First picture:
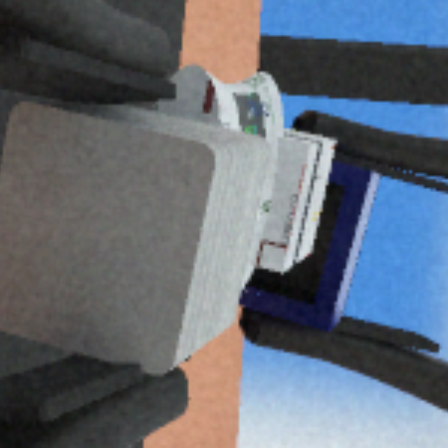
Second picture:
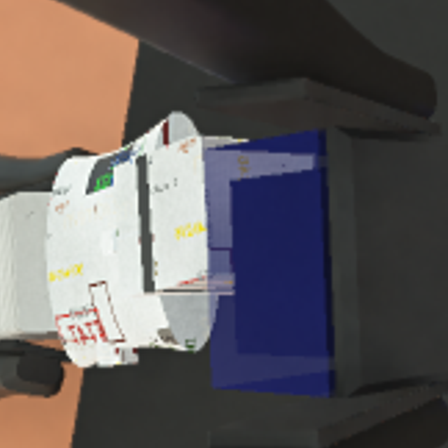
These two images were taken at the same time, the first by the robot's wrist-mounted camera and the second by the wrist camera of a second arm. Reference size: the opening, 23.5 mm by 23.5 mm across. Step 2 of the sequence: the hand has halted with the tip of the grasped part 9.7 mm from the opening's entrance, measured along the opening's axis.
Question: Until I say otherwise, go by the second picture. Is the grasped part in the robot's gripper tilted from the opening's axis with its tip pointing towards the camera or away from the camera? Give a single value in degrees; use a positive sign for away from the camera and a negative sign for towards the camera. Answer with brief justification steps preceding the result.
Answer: Tip at (264, 207)
50 mm back along its center line: (107, 253)
If it were straight, that would be at (94, 225)
The difference has a component of 9.8 px away from the camera
At about 5.13 px/mm, that's 9.8 / 5.13 = 1.9 mm
Its tail end leans asin(1.9 / 50) = 2° that way, so its tip points towards the camera
=> -2
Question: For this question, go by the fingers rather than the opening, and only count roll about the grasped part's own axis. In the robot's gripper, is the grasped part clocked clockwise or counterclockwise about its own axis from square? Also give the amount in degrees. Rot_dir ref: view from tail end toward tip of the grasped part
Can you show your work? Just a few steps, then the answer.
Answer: Across its tip, its midline runs from (259, 142) to (268, 273)
Square in the fingers, that would run from (275, 146) to (252, 271)
So it's rolled about 17° clockwise
=> clockwise, 17°
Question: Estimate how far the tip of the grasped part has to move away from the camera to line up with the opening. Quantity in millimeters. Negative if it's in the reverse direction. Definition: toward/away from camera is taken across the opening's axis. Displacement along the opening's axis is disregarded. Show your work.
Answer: Tip at (264, 207), opening at (301, 263)
Gap along the axis ≈ 9.7 mm
Pushed straight in, it lands at (305, 203)
Its miss has a component of 8.3 px away from the camera
Scale that way ≈ 5.44 px/mm
Offset = 8.3 / 5.44 = 1.5 mm
=> -1.5
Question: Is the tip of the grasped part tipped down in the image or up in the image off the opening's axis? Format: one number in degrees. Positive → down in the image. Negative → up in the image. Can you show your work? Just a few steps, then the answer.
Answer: Tip at (264, 207)
50 mm back along its center line: (107, 253)
If it were straight, that would be at (94, 225)
The difference has a component of 29.0 px down in the image
At about 5.51 px/mm, that's 29.0 / 5.51 = 5.3 mm
Its tail end leans asin(5.3 / 50) = 6° that way, so its tip points up in the image
=> -6
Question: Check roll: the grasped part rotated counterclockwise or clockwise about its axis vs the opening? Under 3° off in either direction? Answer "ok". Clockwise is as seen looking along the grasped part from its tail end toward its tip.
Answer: ok
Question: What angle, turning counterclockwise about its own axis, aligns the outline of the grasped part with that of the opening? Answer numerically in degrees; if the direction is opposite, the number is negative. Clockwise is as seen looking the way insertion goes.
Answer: -2
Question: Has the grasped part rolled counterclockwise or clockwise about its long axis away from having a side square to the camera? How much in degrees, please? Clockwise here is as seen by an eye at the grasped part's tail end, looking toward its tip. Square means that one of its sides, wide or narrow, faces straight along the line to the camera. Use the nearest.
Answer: counterclockwise, 15°
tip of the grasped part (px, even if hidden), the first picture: (269, 183)
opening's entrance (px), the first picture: (270, 229)
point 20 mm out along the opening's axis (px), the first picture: (253, 231)
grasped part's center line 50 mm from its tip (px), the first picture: (189, 207)
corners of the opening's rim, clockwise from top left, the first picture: (228, 154), (346, 186), (313, 305), (197, 271)
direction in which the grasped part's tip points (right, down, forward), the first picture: [0.25, -0.09, 0.96]
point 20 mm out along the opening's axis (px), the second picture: (219, 267)
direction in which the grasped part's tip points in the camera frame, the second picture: [0.73, -0.16, -0.67]
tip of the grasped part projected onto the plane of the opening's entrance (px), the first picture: (277, 184)
